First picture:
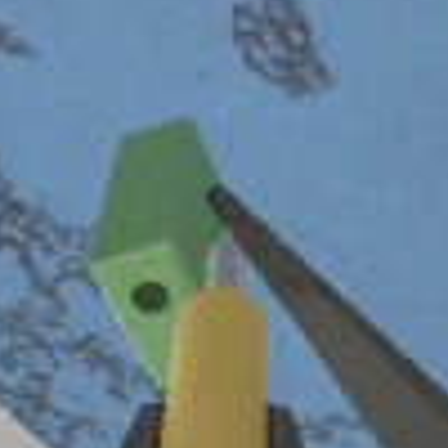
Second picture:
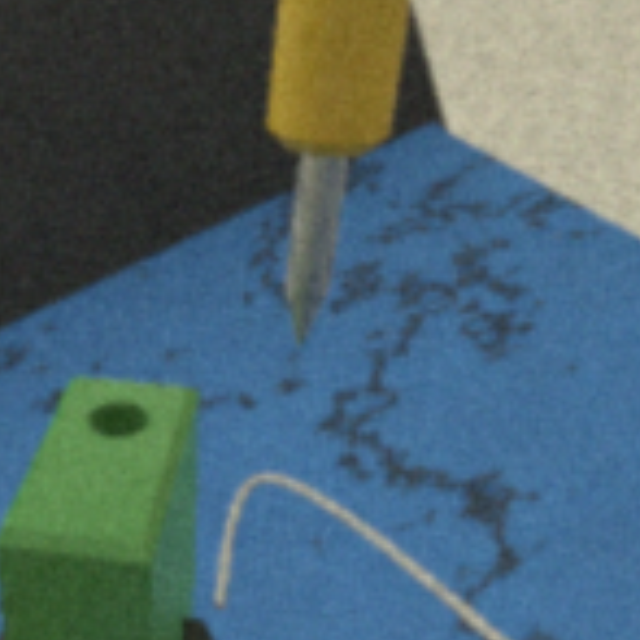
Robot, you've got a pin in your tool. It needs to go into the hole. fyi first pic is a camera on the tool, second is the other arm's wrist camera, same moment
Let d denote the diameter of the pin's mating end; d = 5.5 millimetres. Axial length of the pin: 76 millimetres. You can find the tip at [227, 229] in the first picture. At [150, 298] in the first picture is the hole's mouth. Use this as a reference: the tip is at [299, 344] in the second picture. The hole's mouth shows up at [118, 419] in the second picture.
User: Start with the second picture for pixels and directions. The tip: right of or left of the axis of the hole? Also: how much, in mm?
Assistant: 22.6 mm right
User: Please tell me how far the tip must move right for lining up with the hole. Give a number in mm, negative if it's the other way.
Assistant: -22.6
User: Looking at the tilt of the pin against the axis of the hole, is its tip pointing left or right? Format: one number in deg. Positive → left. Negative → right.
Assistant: +3
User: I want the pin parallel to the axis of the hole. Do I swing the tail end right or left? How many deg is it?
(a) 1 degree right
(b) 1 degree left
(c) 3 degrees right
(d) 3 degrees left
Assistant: d
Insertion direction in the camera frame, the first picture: [0.02, -0.55, 0.83]
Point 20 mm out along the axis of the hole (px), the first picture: [138, 370]
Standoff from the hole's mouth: 5.1 mm
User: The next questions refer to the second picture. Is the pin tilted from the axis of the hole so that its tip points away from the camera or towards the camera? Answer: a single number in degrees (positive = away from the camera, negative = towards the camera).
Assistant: -4
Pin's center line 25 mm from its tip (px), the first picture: [222, 313]
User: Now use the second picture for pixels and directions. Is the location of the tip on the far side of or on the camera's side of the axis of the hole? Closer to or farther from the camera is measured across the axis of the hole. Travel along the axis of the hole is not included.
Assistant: Far side
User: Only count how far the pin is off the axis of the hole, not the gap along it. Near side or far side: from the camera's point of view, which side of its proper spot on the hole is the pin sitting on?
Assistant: Far side
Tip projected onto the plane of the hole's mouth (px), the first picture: [228, 213]
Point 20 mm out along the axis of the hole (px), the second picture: [114, 272]
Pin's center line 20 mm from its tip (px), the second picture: [319, 193]
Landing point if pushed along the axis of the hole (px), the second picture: [296, 378]
